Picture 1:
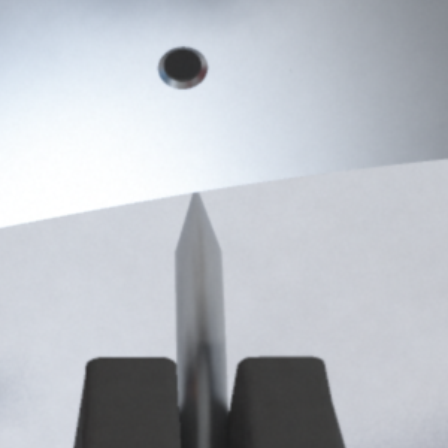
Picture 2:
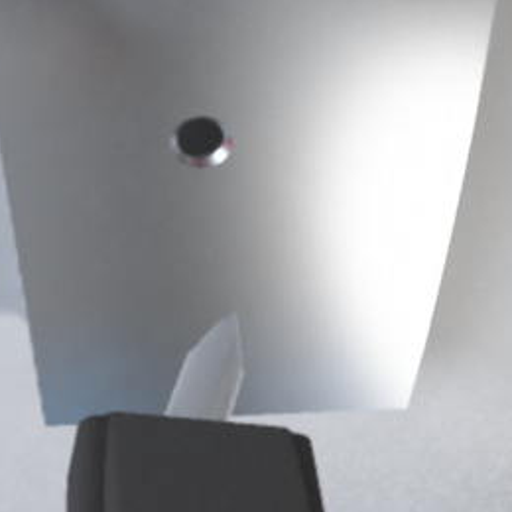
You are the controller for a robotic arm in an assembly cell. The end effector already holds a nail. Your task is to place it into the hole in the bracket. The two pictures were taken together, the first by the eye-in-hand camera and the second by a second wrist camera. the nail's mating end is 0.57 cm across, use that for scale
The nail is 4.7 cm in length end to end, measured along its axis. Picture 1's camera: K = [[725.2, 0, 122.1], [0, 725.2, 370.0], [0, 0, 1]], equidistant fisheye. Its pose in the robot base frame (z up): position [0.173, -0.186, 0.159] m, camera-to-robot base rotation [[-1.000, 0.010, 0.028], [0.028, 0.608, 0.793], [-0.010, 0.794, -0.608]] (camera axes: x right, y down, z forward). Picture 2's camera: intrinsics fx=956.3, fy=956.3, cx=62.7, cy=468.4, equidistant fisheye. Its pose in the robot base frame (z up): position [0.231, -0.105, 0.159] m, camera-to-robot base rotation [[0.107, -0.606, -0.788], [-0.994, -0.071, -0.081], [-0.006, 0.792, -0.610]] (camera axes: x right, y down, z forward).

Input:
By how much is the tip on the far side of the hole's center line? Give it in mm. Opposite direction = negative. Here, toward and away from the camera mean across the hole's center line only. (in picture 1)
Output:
0

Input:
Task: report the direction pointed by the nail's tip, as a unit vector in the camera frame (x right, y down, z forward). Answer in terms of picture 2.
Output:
[0.33, -0.72, 0.61]

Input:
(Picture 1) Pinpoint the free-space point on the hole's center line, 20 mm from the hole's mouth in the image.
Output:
[190, 137]

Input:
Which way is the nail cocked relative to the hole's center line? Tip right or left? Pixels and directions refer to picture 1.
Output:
Right

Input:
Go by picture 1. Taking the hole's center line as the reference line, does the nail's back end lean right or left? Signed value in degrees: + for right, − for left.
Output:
-3

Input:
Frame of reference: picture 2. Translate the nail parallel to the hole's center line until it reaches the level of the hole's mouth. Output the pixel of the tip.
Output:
[201, 141]

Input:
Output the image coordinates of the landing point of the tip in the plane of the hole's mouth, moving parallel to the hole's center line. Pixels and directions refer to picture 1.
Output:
[182, 68]

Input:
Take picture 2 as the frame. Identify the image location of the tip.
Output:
[232, 314]

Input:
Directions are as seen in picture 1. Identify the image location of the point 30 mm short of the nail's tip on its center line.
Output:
[202, 428]

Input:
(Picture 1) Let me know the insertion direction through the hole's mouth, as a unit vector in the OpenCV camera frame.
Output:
[0.01, -0.79, 0.61]

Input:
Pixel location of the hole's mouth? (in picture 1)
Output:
[182, 68]

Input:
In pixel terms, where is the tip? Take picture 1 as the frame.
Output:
[196, 193]

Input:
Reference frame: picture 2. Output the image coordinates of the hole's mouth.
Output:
[201, 142]

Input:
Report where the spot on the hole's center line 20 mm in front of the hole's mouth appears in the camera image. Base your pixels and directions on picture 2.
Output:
[219, 238]

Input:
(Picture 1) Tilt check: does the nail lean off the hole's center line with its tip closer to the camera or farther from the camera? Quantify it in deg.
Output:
Closer, 19 deg

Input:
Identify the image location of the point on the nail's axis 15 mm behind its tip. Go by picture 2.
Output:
[198, 413]
